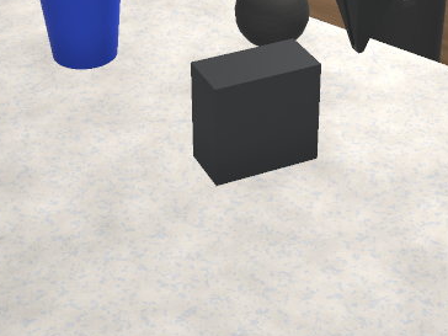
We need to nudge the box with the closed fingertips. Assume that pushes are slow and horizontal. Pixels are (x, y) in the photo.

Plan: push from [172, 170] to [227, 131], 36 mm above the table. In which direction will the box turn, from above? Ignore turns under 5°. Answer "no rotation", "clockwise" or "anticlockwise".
no rotation
